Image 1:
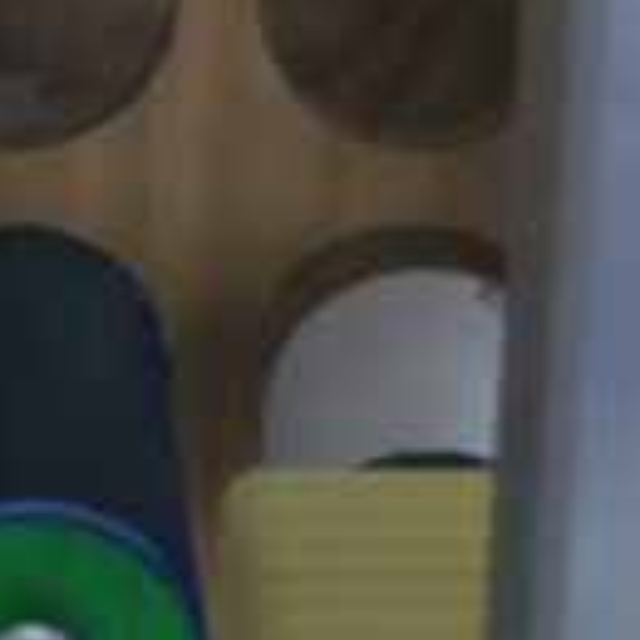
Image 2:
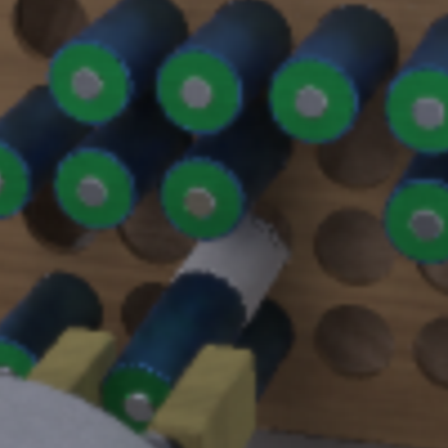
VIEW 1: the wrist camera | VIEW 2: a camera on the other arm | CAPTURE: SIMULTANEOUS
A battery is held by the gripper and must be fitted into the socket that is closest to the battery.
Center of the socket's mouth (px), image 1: (405, 373)
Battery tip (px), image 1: (424, 417)
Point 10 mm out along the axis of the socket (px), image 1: (434, 466)
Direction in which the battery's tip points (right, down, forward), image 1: [0.11, -0.32, 0.94]
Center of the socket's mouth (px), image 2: (253, 237)
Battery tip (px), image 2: (246, 246)
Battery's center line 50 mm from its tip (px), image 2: (141, 404)
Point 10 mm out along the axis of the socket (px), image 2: (237, 259)
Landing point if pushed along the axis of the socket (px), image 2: (253, 236)
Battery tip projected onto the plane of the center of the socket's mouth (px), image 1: (411, 374)
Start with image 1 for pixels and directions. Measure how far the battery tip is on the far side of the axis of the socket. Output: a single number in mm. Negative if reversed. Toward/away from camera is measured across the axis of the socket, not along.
0.2
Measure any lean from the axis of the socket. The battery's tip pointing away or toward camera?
away
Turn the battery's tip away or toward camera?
toward
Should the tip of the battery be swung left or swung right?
It should be swung left.
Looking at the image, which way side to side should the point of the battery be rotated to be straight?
Left
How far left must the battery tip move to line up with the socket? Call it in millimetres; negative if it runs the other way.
0.2
